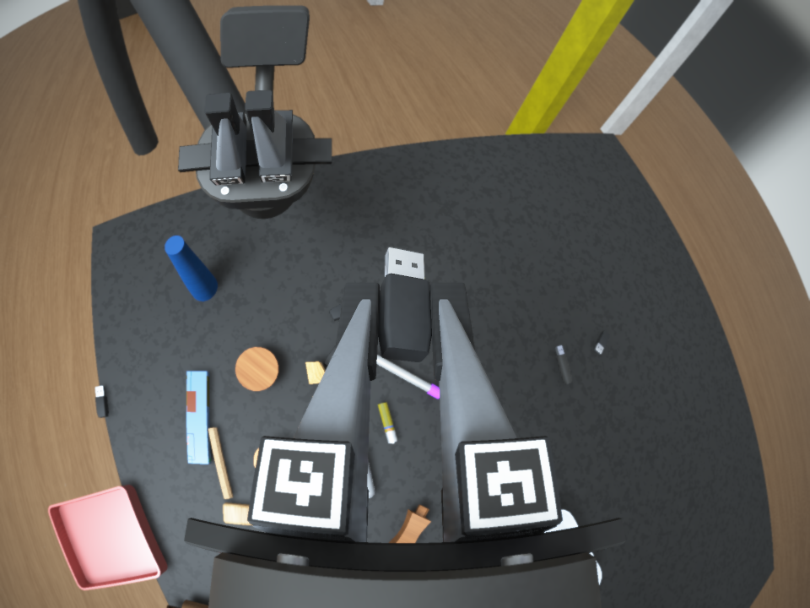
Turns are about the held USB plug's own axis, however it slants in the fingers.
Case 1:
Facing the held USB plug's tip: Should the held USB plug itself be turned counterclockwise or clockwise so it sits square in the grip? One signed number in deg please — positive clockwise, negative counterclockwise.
17
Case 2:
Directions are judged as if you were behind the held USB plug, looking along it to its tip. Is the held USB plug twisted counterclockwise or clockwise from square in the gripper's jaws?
Clockwise
